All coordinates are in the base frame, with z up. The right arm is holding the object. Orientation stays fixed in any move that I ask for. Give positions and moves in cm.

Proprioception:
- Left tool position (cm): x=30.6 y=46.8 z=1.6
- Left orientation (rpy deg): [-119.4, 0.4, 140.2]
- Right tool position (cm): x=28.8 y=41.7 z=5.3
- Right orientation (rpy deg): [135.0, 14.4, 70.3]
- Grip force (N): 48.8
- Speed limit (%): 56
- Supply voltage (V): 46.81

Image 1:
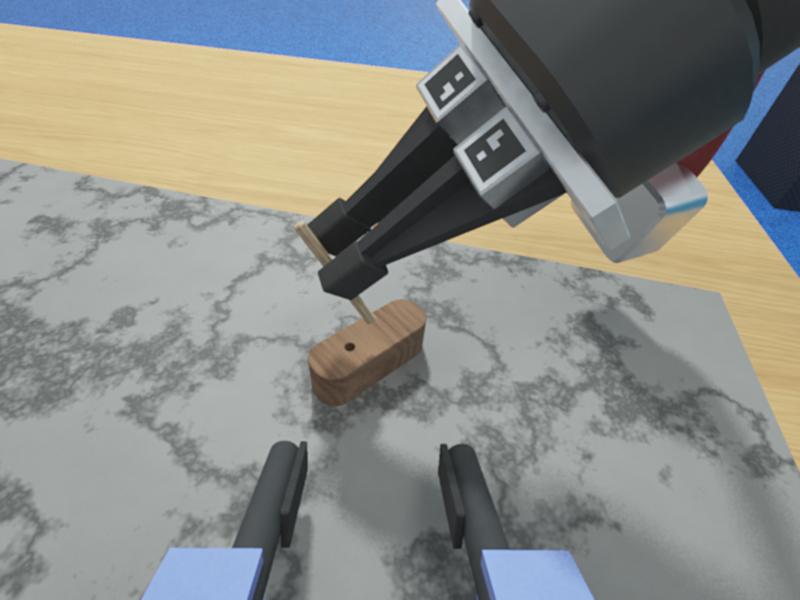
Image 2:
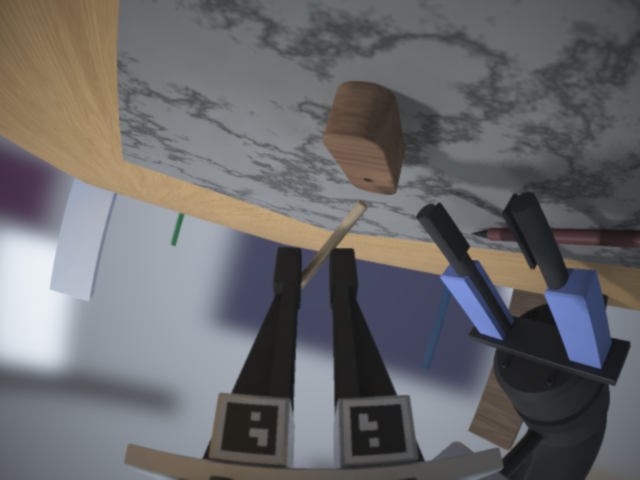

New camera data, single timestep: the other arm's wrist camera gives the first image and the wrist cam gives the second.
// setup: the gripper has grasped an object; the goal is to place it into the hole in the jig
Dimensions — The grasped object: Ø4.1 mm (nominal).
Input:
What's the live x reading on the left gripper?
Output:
30.6 cm
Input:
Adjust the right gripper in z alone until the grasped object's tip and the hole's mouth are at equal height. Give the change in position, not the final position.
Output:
x=0.0 y=0.0 z=-1.1
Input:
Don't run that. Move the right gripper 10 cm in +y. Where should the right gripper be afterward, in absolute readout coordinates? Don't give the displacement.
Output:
x=28.8 y=51.7 z=5.3
